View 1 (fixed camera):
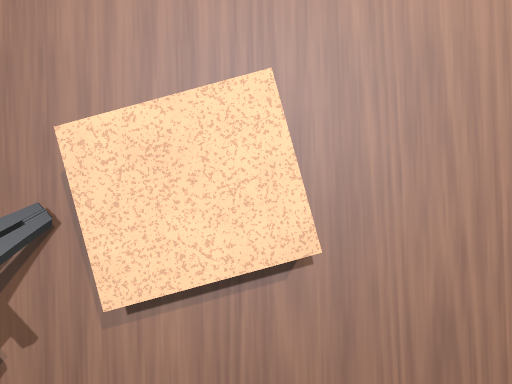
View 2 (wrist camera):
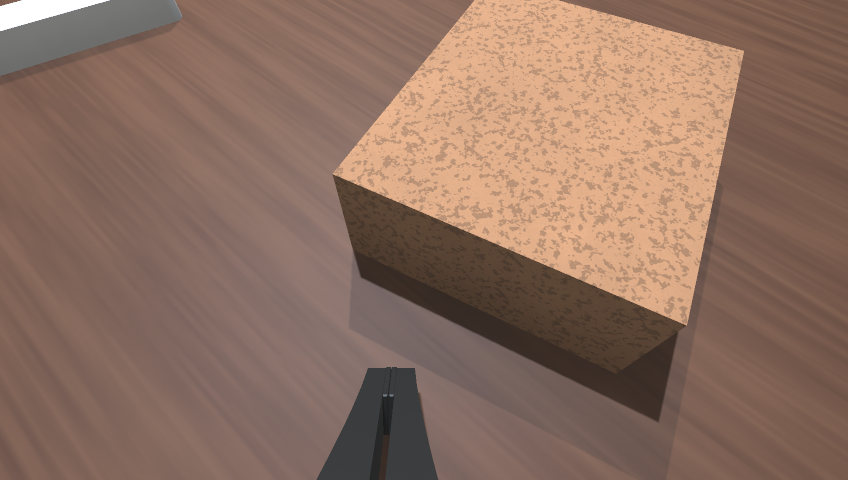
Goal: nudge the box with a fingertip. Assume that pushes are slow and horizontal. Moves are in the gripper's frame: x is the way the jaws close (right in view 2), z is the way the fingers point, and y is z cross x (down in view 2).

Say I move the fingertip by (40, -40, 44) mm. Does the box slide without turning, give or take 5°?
Yes.

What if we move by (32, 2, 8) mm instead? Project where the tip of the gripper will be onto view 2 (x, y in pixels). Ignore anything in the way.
(483, 375)

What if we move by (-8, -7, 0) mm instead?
(368, 368)

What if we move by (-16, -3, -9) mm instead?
(340, 393)

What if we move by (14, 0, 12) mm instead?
(432, 365)

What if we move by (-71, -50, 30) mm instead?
(204, 222)
